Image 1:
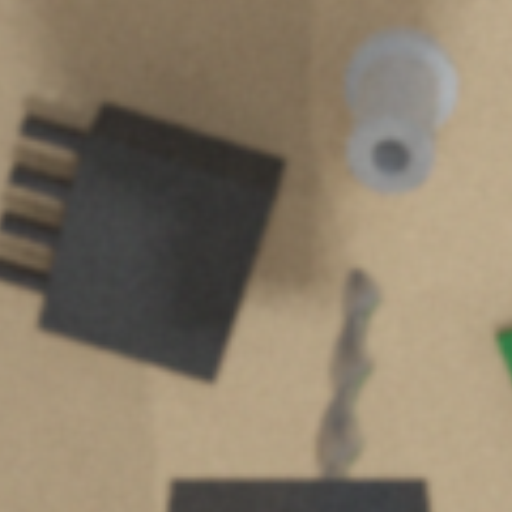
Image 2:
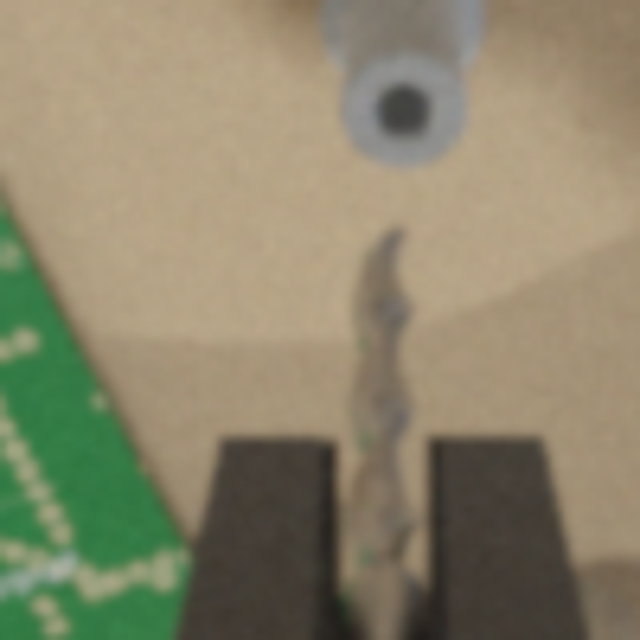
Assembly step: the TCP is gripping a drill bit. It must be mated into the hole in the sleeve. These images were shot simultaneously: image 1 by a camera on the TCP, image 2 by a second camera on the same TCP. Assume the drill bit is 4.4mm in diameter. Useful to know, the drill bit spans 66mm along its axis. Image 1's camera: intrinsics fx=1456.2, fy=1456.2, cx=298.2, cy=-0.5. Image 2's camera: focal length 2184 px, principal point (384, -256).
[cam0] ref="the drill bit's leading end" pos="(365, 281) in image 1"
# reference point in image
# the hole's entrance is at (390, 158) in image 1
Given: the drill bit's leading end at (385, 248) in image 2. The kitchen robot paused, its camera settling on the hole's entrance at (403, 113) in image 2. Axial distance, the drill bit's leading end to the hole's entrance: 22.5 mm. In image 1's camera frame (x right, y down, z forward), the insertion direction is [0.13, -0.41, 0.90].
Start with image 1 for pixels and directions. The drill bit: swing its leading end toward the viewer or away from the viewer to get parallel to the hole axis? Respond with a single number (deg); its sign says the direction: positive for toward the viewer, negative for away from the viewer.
0
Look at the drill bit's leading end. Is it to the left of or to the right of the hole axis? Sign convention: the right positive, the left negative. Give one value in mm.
-0.7
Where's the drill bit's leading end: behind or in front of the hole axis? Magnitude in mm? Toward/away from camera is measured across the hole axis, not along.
Behind, 1.5 mm
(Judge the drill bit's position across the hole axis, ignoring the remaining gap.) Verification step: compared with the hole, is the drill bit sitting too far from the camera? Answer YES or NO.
YES
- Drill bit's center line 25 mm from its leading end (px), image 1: (339, 448)
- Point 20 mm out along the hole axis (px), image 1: (375, 256)
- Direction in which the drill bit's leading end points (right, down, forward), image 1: [0.13, -0.41, 0.90]
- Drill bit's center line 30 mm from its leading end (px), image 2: (384, 518)
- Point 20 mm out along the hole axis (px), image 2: (405, 240)
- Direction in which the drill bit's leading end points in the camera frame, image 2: [0.00, -0.29, 0.96]
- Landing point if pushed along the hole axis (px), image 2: (385, 103)
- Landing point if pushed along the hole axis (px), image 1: (382, 169)
